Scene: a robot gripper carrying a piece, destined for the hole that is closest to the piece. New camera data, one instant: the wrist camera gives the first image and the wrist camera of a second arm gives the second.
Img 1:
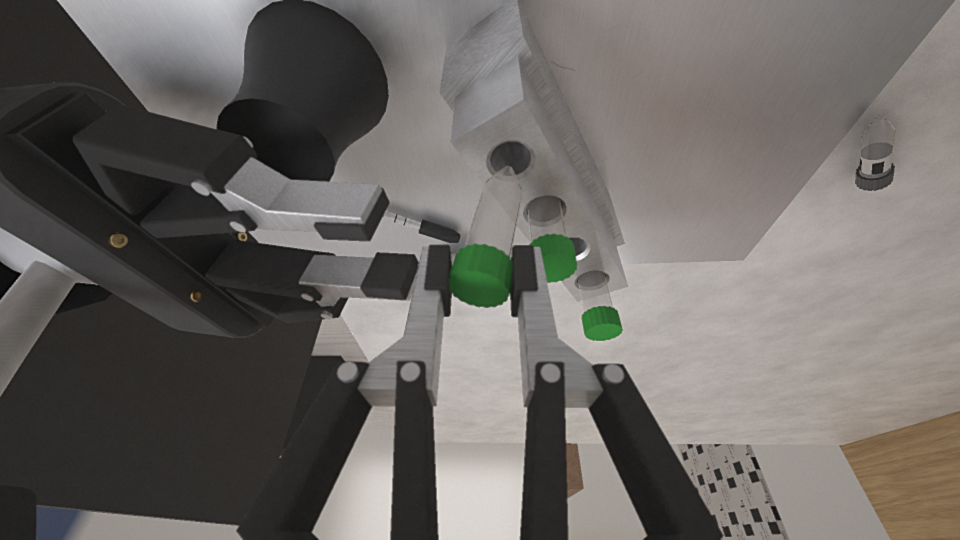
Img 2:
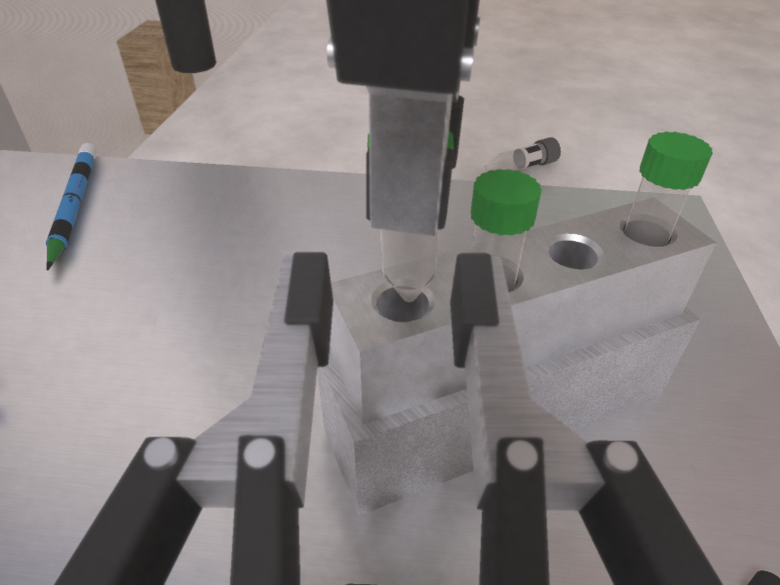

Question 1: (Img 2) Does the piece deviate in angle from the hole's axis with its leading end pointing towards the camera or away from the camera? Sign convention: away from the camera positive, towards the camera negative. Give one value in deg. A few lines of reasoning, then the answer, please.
If it were straight, the piece would be seen about 47° from end-on
It's seen about 36° from end-on
Its rear end leans 47 - 36 = 11° towards the camera, so its leading end points away from the camera
Answer: 11
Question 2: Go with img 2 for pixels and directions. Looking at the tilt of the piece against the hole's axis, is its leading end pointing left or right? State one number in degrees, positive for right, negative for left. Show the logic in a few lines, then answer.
Leading end at (409,297)
20 mm back along its center line: (409,254)
If it were straight, that would be at (411,245)
The difference has a component of 1.5 px left
At about 3.55 px/mm, that's 1.5 / 3.55 = 0.4 mm
Its rear end leans asin(0.4 / 20) = 1° that way, so its leading end points right
Answer: 1
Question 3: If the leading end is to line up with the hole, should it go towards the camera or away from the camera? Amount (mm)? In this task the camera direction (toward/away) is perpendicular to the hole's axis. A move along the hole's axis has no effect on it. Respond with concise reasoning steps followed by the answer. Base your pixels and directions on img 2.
Img 2: leading end at (409,297), hole at (403,299)
Img 1: leading end at (508,169), hole at (510,161)
Let g be the gap along the axis, d the offset away from img 2's camera, and s the offset to the right in img 2
s ≈ 1.9 mm
In img 2 it looks 0.9 mm out along the axis: 0.73 g + 0.68 d = 0.9
In img 1 it looks -1.3 mm across the axis (right is positive): 1.0 d = -1.3
Solving: g = 2.4 mm, d = -1.3 mm
Answer: away, 1.3 mm
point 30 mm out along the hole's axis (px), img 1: (514,214)
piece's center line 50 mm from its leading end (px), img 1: (484,265)
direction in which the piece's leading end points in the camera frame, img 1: [0.20, -0.78, 0.59]
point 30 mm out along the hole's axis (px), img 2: (405,220)
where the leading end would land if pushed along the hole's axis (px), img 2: (409,302)
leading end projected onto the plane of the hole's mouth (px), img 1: (507,166)
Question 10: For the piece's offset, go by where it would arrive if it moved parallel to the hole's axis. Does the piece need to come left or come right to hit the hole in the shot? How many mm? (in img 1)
Right, 1.3 mm
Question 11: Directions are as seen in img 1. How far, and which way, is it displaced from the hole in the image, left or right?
1.3 mm left
